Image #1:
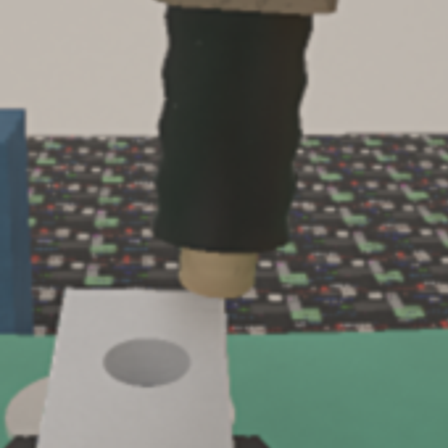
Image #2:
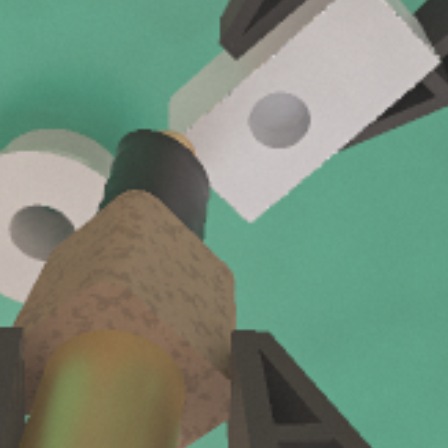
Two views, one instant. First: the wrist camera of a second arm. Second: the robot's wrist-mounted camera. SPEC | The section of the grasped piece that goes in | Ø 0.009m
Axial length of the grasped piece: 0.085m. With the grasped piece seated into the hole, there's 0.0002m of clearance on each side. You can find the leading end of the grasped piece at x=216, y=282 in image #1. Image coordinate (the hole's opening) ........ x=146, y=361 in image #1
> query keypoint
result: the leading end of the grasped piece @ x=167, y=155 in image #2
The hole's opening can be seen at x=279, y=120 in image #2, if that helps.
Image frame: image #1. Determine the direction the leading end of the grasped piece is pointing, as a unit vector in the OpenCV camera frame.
[-0.05, 0.95, 0.30]

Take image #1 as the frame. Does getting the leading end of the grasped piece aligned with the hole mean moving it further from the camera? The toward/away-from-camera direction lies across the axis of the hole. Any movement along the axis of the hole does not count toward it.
no

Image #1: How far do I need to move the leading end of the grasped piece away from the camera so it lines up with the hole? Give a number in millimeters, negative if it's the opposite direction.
-16

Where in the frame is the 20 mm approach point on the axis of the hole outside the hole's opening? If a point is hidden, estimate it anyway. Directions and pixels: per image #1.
x=147, y=194

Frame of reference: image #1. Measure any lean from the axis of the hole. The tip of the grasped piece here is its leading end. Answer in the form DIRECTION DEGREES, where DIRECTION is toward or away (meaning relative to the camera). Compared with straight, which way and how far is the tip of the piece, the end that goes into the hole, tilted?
toward 3

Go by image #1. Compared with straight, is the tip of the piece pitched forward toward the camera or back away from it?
The tip is pitched forward toward the camera.

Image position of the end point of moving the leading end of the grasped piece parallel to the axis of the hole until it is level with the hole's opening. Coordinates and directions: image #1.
x=216, y=287

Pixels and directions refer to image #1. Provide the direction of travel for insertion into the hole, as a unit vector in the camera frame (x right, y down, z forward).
[0.00, 0.94, 0.35]

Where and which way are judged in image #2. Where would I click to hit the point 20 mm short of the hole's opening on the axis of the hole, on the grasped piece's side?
x=289, y=179

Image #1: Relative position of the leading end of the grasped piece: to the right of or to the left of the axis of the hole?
right

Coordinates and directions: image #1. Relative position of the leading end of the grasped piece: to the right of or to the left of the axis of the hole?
right

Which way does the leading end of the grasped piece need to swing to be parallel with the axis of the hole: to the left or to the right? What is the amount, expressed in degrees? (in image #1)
right, 3°

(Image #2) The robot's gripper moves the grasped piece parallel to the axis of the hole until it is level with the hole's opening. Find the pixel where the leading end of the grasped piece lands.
x=167, y=153

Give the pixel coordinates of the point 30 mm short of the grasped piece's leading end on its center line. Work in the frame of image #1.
x=237, y=38
